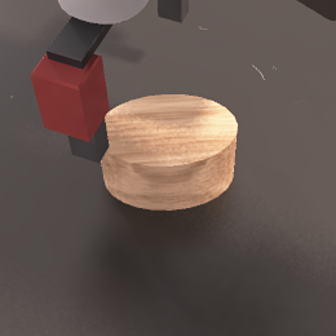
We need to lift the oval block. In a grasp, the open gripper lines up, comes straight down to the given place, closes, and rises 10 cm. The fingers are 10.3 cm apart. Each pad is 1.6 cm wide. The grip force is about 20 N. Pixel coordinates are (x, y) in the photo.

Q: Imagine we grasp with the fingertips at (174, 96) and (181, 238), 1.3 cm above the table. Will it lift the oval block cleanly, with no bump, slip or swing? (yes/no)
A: yes
